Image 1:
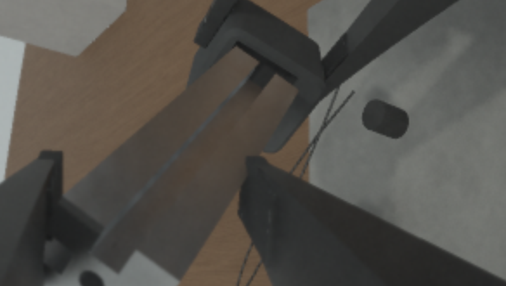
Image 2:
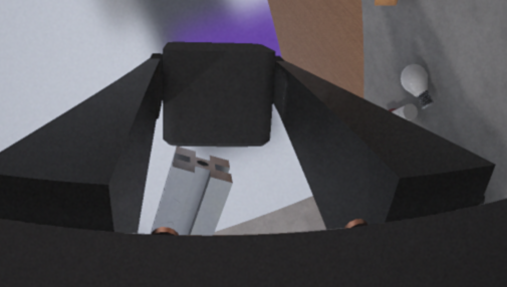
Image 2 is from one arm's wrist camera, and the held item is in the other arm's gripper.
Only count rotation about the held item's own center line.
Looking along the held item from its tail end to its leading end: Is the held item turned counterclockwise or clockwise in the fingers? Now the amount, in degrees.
clockwise, 26°
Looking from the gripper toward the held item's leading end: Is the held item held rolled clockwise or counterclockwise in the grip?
clockwise
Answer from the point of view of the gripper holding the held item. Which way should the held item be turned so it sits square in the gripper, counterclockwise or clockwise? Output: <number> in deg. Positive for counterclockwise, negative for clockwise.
26
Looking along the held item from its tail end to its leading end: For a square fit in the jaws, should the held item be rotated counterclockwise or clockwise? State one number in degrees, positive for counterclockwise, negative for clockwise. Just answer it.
26
